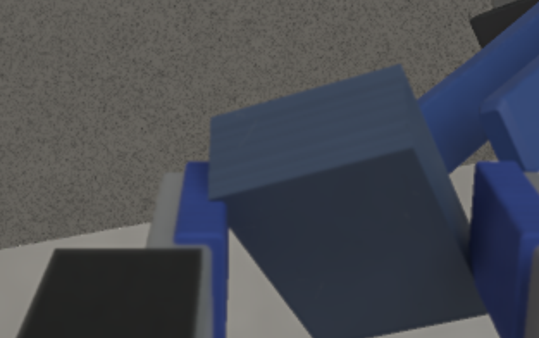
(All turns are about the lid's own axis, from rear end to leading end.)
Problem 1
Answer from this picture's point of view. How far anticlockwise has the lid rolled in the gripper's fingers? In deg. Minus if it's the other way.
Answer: 22.9

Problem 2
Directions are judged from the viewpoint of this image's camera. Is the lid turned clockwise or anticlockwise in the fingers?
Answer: Anticlockwise
